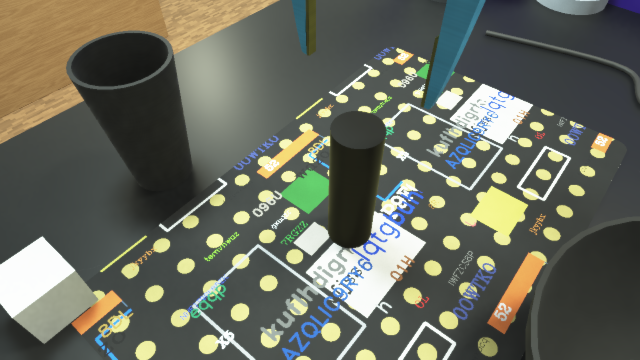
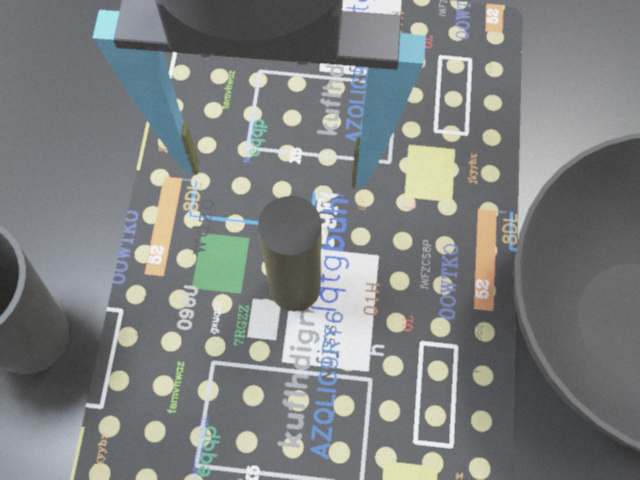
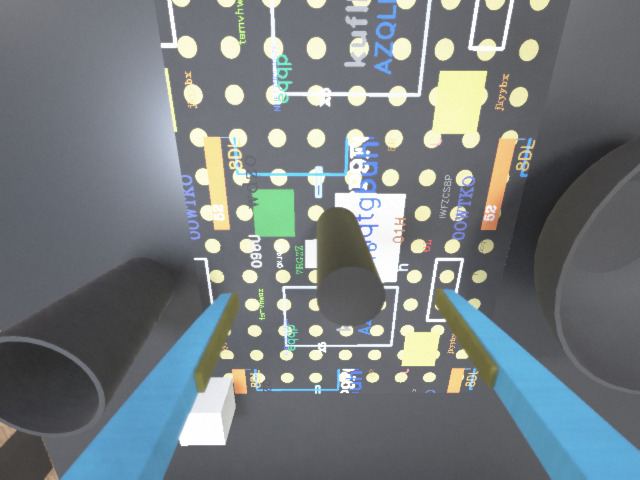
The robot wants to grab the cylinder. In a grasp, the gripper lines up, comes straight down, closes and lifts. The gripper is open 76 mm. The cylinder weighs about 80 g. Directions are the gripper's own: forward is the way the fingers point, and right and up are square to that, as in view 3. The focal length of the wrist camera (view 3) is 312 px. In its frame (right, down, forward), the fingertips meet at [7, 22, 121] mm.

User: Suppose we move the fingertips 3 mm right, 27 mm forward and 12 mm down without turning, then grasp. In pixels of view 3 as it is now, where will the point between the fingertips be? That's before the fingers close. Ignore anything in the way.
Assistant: [340, 288]

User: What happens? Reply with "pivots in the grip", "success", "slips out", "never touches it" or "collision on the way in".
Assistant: success

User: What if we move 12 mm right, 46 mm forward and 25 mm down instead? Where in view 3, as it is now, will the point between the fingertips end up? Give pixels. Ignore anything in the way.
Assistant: [353, 290]

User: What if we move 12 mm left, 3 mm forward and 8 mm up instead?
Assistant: [304, 276]

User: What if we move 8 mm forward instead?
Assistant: [335, 287]

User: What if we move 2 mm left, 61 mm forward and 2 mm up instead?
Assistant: [327, 235]

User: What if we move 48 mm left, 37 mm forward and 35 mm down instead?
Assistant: [242, 317]
